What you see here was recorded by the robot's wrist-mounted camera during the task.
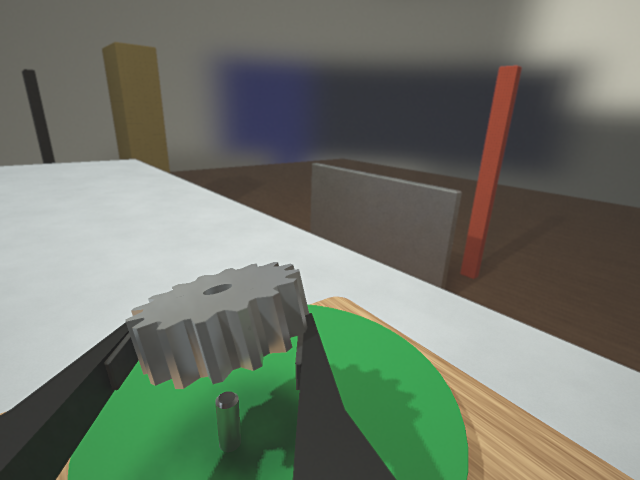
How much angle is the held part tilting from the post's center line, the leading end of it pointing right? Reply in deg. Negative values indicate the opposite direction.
+10.6
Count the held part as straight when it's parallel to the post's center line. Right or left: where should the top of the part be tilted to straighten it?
right
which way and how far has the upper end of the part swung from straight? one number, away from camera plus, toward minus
+12.4°
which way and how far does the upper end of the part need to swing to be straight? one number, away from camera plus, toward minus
-12.4°
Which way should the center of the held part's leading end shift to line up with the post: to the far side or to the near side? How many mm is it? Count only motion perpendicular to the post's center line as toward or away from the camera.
1.6 mm to the far side
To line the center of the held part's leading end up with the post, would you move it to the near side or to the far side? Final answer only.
Far side
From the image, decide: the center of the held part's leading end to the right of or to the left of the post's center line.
Right
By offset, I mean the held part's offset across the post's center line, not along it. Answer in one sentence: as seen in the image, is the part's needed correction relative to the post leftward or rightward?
Its needed correction is leftward.
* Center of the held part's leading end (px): x=231, y=336
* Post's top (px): x=226, y=397
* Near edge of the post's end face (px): x=227, y=403
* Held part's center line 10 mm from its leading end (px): x=222, y=306
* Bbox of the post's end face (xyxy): [218, 391, 235, 403]
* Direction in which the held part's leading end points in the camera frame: [0.20, 0.96, 0.19]
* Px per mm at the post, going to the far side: 2.3
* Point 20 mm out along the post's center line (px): x=223, y=346
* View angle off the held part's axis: 67.7°
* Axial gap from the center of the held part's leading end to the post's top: 24.1 mm
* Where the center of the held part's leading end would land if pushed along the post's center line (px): x=235, y=399
